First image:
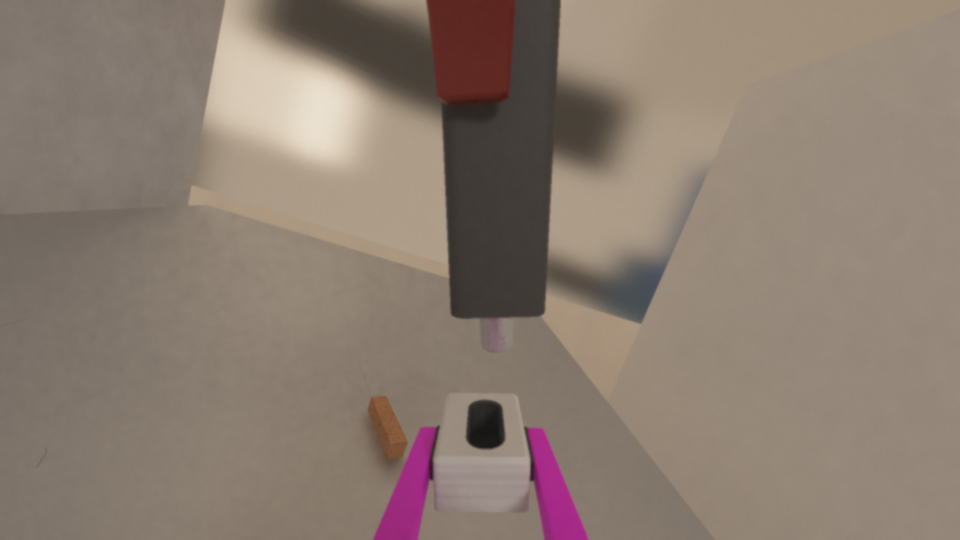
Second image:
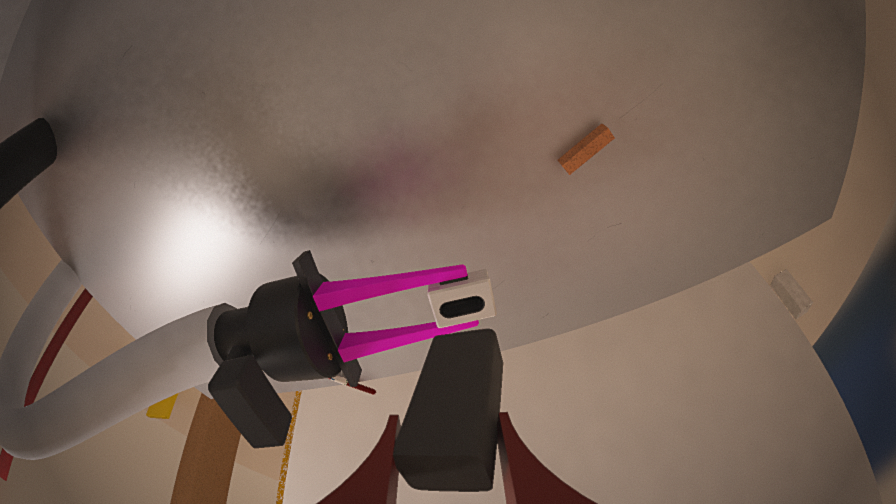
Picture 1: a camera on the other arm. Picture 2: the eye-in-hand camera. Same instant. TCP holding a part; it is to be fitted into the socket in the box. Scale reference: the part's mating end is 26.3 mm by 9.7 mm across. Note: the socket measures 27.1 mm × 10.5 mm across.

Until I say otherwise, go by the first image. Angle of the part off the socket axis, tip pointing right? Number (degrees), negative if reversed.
1
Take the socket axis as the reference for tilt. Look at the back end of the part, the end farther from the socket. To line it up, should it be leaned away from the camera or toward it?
Away
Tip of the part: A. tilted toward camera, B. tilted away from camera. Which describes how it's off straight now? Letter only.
B
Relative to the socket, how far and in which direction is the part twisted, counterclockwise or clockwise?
It's twisted 2° counterclockwise.
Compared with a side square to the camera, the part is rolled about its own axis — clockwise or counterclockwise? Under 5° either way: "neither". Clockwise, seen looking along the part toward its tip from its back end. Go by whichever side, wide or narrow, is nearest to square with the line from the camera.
neither
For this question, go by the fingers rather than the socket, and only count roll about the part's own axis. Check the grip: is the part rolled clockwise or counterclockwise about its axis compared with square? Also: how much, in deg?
counterclockwise, 15°
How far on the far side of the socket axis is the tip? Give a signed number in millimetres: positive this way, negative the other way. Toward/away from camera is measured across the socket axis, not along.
3.0
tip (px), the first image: [494, 332]
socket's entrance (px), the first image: [485, 421]
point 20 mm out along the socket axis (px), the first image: [485, 363]
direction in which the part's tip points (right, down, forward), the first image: [0.01, 0.95, 0.32]
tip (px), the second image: [471, 337]
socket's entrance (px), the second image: [462, 307]
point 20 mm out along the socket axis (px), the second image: [464, 324]
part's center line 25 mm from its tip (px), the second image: [465, 367]
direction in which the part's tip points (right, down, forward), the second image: [0.17, -0.38, 0.91]
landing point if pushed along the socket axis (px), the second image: [467, 310]
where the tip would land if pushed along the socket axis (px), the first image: [493, 416]
